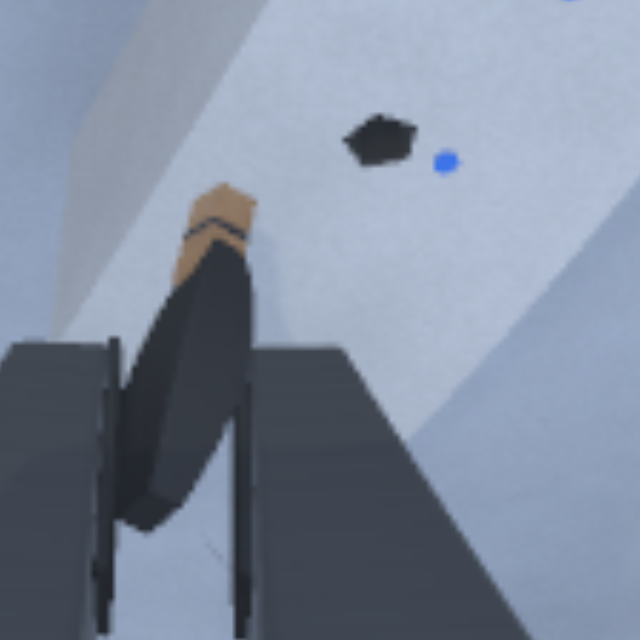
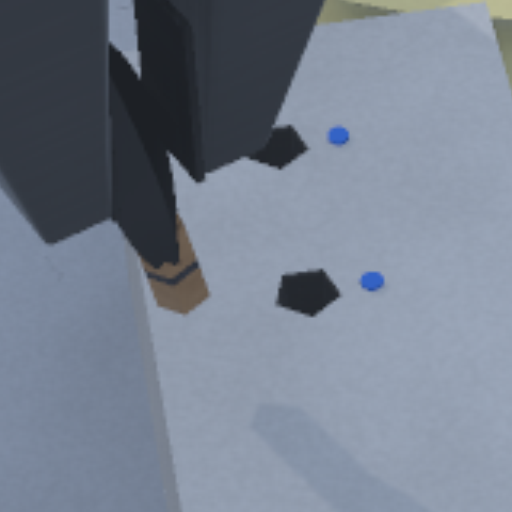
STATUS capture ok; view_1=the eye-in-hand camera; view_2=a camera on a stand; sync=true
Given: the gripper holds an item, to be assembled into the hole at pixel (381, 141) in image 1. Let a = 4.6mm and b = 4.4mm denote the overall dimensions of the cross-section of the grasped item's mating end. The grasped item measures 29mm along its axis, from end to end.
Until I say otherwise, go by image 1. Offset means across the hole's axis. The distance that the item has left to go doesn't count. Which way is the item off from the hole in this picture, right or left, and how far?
Left, 11.9 mm
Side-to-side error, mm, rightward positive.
-11.9 mm
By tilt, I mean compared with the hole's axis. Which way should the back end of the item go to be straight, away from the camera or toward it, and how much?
Away from the camera, 6 degrees.
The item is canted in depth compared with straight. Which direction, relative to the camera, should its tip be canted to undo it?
Toward the camera
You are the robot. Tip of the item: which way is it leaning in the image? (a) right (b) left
a
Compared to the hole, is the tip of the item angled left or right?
Right.
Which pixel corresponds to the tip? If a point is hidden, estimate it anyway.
[226, 206]
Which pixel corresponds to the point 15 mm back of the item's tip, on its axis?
[190, 352]
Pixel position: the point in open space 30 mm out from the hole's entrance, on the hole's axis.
[428, 462]
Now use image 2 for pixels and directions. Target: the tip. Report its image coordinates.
[184, 295]
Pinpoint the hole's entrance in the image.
[307, 292]
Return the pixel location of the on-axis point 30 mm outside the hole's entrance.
[290, 37]
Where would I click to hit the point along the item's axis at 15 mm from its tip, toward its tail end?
[138, 175]
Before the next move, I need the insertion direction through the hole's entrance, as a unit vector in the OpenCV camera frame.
[0.05, 0.73, 0.68]
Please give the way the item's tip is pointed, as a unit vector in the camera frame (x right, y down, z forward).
[0.23, 0.69, 0.68]
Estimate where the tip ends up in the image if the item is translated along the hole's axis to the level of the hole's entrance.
[189, 350]
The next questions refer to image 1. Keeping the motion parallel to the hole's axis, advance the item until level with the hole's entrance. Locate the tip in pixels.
[225, 144]
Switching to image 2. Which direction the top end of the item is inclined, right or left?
It is inclined to the left.
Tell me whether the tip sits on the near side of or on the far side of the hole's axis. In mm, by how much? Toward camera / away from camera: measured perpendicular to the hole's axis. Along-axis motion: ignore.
Near side, 5.7 mm
